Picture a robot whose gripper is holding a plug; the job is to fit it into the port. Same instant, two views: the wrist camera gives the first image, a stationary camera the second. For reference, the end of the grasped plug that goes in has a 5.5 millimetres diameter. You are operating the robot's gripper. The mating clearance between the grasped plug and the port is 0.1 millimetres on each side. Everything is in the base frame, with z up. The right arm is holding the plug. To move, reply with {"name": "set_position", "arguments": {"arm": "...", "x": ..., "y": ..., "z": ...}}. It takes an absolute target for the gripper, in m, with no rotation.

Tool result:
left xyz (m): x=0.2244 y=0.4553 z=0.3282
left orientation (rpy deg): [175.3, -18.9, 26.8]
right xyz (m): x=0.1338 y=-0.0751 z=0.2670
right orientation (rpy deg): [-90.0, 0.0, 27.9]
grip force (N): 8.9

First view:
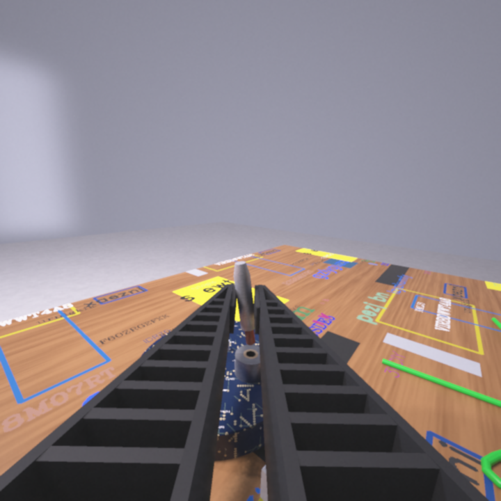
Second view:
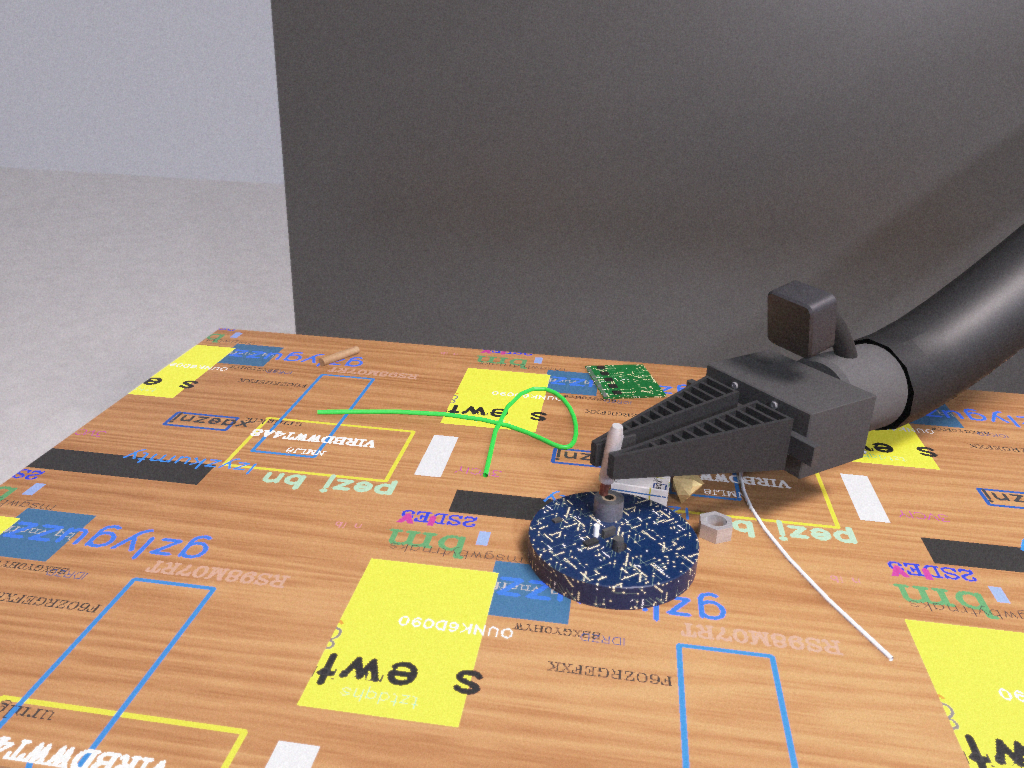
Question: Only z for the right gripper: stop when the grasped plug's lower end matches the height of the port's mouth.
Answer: {"name": "set_position", "arguments": {"arm": "right", "x": 0.1338, "y": -0.0751, "z": 0.2635}}
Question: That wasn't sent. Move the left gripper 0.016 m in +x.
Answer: {"name": "set_position", "arguments": {"arm": "left", "x": 0.2404, "y": 0.4553, "z": 0.3282}}
